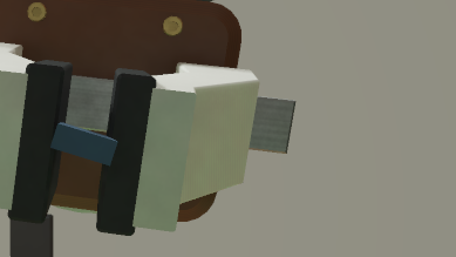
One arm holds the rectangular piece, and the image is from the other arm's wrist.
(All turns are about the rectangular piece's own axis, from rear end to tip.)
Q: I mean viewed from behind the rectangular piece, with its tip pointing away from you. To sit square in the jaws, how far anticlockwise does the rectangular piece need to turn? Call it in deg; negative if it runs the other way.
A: -10

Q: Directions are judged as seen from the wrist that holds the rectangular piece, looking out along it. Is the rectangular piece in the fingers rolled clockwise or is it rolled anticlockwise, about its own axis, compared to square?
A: Anticlockwise

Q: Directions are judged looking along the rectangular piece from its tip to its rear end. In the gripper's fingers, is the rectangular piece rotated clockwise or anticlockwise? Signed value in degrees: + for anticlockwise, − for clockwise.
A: -10

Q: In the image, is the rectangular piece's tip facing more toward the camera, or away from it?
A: Toward

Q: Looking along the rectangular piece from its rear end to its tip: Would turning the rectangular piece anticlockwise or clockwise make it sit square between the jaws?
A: Clockwise
